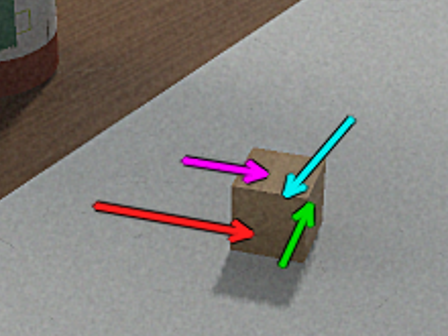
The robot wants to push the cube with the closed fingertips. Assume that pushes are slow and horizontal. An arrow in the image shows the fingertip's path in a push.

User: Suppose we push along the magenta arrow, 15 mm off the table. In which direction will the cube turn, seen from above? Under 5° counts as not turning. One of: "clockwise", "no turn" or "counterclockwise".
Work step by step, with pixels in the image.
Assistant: The push goes from [185, 160] to [264, 174].
In the image, it goes mostly right.
The center of mass is at [278, 204]. Projected to the push's height, it's at [278, 196].
The push's line passes above the center of mass.
Pushing right, above the center of mass, turns it clockwise.
Answer: clockwise
